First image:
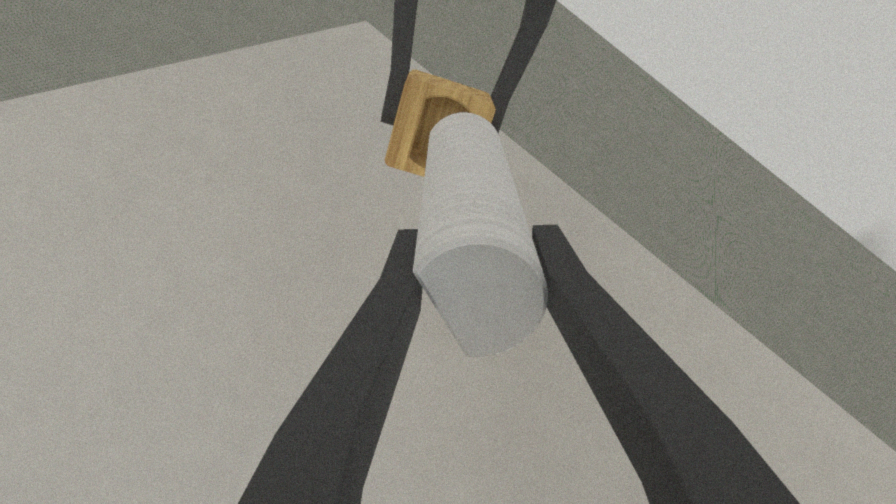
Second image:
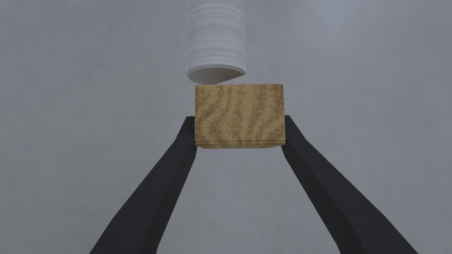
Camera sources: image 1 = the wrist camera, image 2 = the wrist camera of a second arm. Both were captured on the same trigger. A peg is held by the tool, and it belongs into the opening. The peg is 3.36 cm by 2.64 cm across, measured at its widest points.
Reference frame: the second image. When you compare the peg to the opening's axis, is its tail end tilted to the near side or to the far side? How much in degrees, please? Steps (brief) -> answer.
Tip at (216, 77)
30 mm back along its center line: (216, 27)
If it were straight, that would be at (216, 27)
The difference has a component of 0.3 px to the far side
At about 0.88 px/mm, that's 0.3 / 0.88 = 0.3 mm
Its tail end leans asin(0.3 / 30) = 1° that way, so its tip points to the near side
So: 1° to the far side
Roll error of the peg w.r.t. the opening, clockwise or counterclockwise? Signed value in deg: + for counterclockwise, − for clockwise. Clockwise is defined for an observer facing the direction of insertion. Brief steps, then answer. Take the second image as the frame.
Across its tip, its midline runs from (199, 72) to (231, 82)
Matched to the opening, that would run from (194, 77) to (237, 77)
So it's rolled about 45° counterclockwise
So: 45
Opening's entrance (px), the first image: (438, 135)
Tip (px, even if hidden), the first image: (463, 149)
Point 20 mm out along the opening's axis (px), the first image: (438, 147)
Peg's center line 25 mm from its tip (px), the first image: (464, 167)
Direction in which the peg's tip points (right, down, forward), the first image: [0.00, -0.45, 0.89]
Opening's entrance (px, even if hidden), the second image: (237, 95)
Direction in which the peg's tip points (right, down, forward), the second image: [0.01, 0.99, -0.16]
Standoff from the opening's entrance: 10.3 mm
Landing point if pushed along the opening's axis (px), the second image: (216, 95)
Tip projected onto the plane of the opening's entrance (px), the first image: (462, 143)
